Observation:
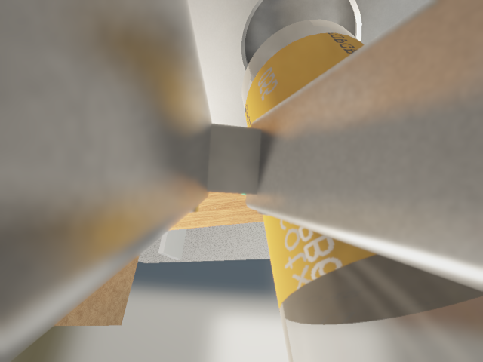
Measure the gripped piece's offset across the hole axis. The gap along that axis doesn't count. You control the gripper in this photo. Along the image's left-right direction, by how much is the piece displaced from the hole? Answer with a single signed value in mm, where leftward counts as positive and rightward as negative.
+3.0 mm
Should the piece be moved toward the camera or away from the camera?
toward the camera
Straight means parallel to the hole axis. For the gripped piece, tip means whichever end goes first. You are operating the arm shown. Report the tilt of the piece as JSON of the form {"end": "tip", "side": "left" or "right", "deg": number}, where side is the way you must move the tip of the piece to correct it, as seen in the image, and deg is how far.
{"end": "tip", "side": "right", "deg": 9}
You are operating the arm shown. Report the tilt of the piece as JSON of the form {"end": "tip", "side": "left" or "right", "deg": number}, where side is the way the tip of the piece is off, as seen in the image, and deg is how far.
{"end": "tip", "side": "left", "deg": 9}
